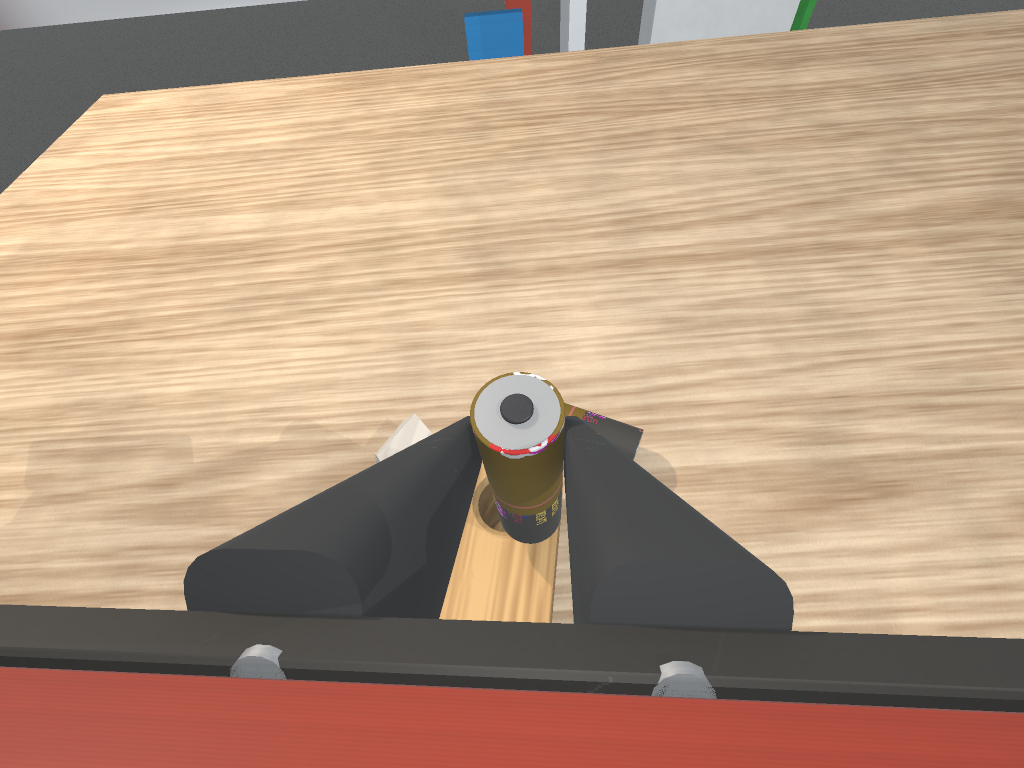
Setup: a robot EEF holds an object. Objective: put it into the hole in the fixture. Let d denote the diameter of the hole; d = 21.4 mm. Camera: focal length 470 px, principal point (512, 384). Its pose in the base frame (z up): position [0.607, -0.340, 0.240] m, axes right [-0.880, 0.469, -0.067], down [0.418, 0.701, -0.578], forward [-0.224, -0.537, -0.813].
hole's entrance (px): (506, 501)
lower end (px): (530, 512)
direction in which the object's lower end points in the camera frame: [0.07, 0.55, 0.83]
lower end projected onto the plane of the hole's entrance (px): (531, 522)
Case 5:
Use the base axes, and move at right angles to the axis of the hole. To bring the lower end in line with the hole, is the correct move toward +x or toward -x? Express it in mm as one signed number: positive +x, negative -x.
4.2
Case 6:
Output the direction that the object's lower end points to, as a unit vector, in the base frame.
[-0.02, -0.03, -1.00]
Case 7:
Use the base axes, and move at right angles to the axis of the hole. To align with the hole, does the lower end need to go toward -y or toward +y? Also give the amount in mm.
-y, 11.5 mm
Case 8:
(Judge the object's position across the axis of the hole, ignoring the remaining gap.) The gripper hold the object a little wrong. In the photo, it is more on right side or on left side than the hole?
Right side
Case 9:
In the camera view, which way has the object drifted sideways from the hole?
To the right
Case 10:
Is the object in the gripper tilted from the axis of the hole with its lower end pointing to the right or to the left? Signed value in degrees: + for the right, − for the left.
1
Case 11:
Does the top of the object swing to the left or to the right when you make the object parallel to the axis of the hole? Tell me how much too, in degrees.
right, 1°
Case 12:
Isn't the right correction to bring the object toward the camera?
No
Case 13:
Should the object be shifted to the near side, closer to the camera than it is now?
No
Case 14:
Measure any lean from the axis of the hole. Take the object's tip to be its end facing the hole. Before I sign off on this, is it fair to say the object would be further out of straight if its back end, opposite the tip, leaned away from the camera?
No
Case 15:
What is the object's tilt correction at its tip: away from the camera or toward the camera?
The tip needs 2° toward the camera.
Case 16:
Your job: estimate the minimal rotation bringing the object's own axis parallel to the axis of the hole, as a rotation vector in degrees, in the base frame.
[2, -1, 0]
